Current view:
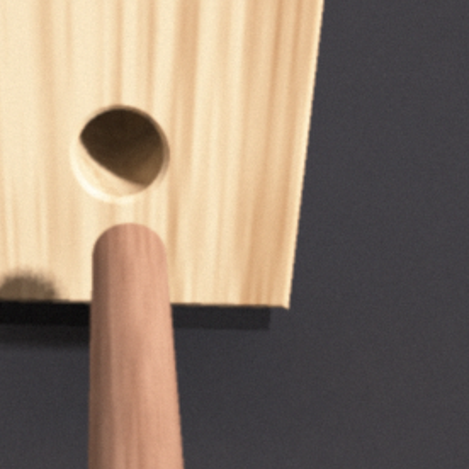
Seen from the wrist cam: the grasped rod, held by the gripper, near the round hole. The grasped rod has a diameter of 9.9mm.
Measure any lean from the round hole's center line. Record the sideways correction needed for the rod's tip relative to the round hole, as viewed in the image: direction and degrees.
Right, 2.2°

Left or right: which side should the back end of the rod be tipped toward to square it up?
Left

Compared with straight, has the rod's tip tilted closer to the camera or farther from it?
Closer to the camera.

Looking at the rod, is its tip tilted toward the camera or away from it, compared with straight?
toward

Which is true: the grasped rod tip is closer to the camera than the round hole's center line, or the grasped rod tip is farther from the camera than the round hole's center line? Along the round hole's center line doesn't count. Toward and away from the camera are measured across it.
farther

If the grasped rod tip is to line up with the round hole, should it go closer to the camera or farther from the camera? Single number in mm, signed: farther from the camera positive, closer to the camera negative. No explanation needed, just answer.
-7
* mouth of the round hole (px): (119, 155)
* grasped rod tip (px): (129, 255)
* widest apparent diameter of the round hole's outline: 90 px
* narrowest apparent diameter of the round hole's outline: 87 px
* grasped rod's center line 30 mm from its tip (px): (133, 398)
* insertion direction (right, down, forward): [-0.01, -0.59, 0.81]
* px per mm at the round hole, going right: 7.0
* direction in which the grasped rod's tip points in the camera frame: [-0.04, -0.69, 0.72]
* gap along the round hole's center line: 18 mm
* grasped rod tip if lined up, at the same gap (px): (116, 201)
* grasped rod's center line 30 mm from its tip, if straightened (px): (125, 367)
